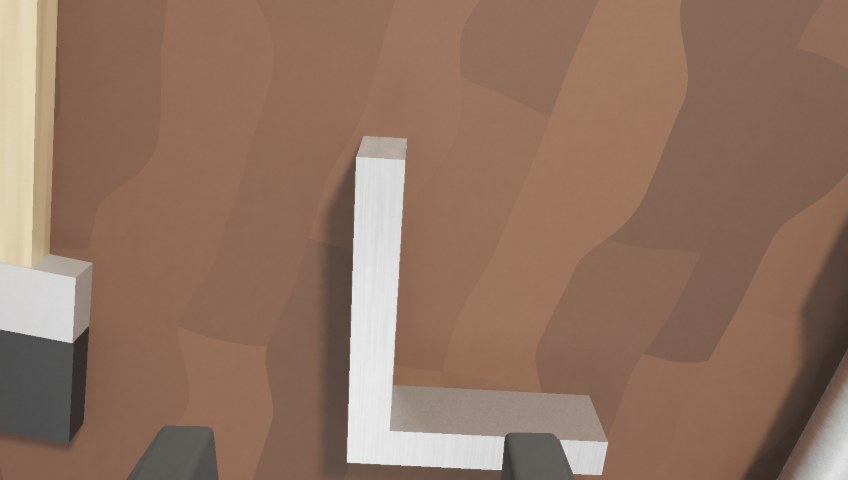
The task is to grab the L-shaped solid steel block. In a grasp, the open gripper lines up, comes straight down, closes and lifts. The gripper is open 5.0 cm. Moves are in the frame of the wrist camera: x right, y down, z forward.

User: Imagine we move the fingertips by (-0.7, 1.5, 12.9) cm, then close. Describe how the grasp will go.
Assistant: A finger hits the L-shaped solid steel block on the way in.

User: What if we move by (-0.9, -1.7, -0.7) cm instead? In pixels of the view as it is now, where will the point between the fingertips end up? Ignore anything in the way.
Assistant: (300, 382)

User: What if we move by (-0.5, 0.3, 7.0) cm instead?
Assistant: (365, 393)

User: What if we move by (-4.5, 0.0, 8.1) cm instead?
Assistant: (236, 376)
